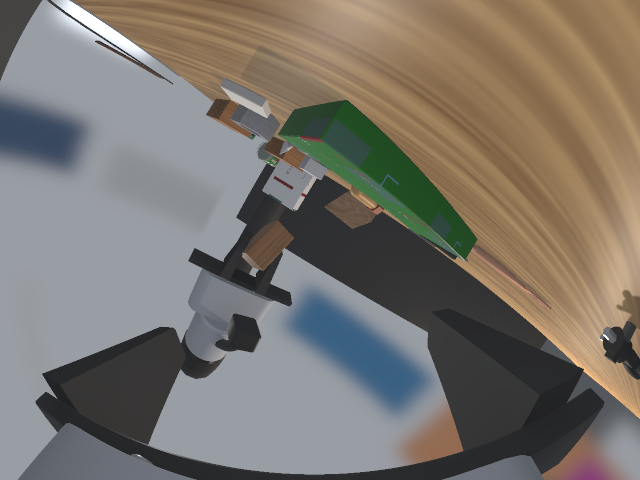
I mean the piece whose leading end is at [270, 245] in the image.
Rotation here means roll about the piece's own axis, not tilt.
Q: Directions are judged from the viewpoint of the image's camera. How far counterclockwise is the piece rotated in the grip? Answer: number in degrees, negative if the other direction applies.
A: -19
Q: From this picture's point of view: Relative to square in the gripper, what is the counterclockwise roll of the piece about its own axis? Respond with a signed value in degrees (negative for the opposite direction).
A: -19
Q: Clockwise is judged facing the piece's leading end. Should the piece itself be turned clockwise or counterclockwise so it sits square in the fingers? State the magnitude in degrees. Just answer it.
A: 19° counterclockwise
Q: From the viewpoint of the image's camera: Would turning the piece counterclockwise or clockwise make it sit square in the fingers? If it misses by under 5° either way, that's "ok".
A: counterclockwise
